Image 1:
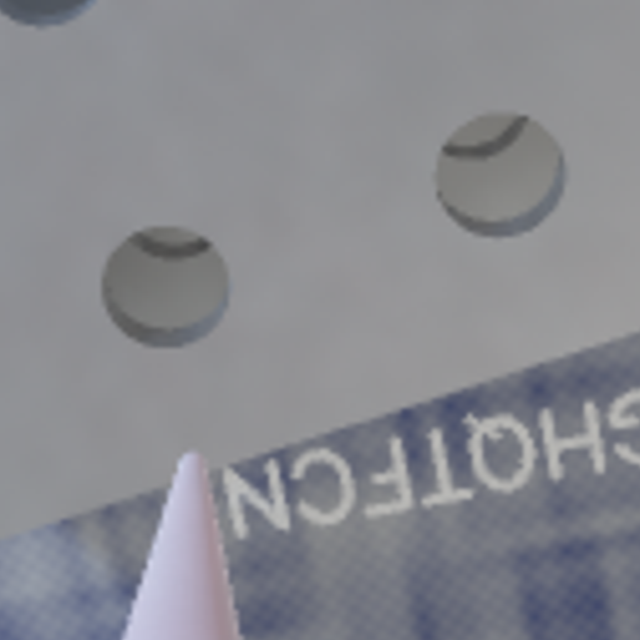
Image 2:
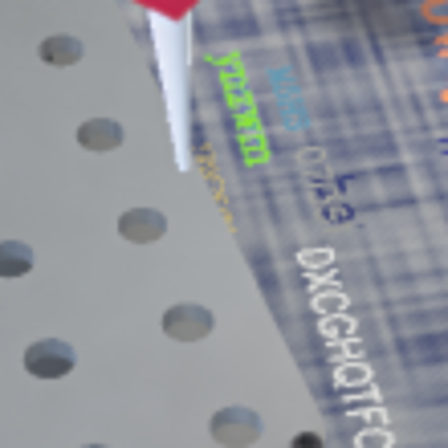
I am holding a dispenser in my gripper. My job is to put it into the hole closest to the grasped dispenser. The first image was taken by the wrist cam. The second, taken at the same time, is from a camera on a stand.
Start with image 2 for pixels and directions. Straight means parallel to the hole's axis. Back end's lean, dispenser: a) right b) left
b
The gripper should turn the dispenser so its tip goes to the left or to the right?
So the tip goes to the left.
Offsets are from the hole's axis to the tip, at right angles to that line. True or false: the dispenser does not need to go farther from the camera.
True
